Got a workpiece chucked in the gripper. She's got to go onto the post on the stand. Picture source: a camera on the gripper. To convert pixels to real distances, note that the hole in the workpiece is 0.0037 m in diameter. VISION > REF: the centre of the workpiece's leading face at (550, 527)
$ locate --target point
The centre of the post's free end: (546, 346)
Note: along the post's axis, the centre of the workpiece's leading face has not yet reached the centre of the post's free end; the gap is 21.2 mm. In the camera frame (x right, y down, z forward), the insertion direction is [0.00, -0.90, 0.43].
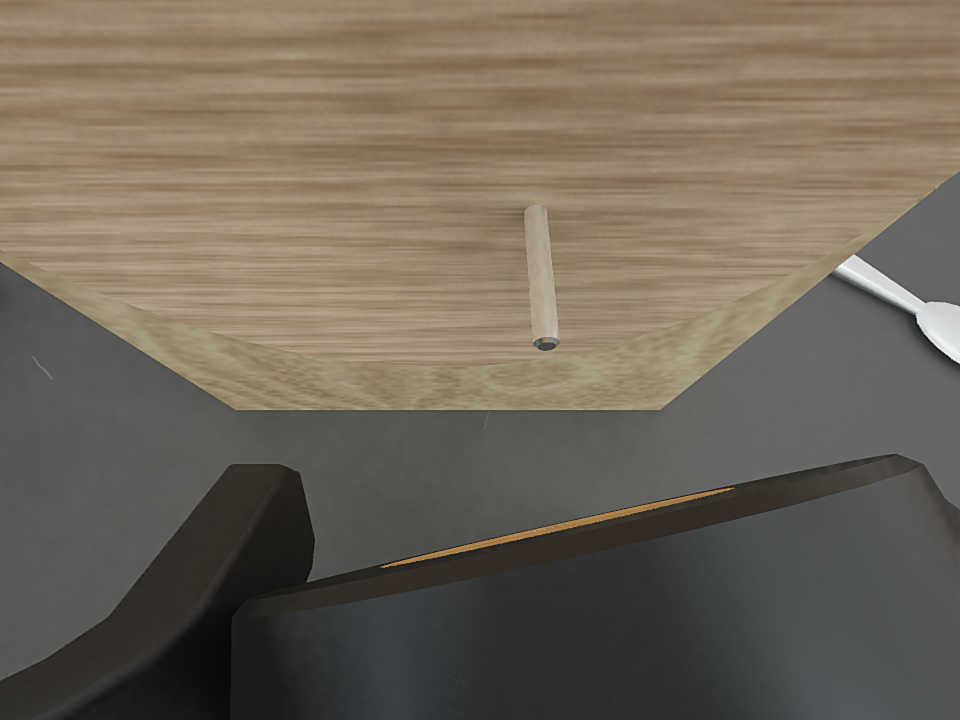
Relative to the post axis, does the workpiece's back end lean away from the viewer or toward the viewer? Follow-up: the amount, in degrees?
5 deg away
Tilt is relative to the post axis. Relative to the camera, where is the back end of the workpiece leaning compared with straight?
Away from the camera
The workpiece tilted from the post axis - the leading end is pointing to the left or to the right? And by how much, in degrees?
11 deg left
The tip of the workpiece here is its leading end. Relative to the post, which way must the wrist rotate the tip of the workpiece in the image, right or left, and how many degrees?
Right, 11 degrees
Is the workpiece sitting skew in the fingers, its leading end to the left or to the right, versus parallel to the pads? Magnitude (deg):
12 deg left
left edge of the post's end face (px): (537, 347)
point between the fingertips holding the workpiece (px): (554, 508)
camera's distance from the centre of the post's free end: 5.3 cm
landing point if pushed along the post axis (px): (537, 346)
